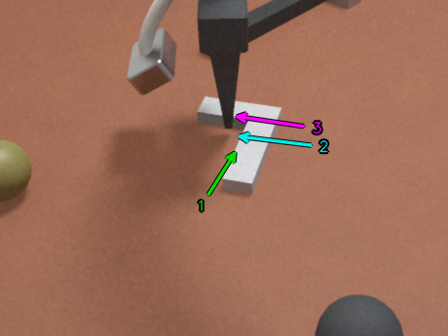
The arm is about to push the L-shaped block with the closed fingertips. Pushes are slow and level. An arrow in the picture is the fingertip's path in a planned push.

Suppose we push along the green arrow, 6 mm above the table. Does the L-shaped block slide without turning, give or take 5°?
Yes
